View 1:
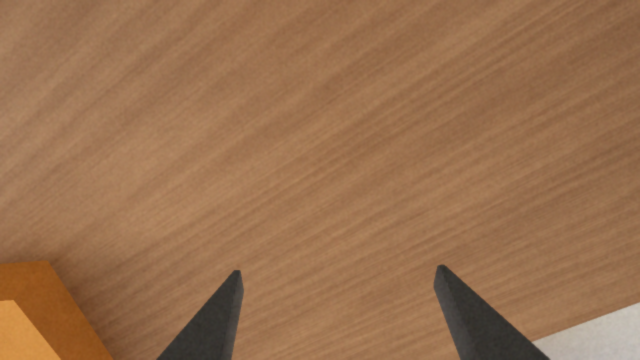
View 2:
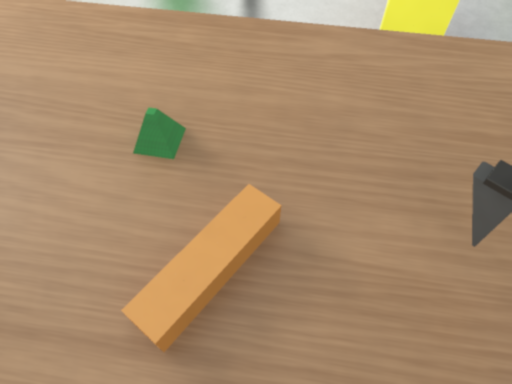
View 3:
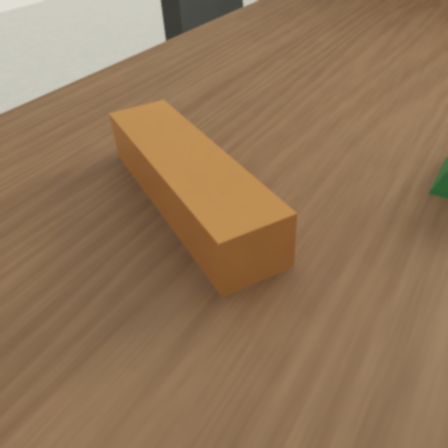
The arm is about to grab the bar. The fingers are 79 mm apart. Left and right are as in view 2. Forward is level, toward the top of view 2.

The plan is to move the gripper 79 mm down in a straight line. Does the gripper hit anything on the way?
Yes
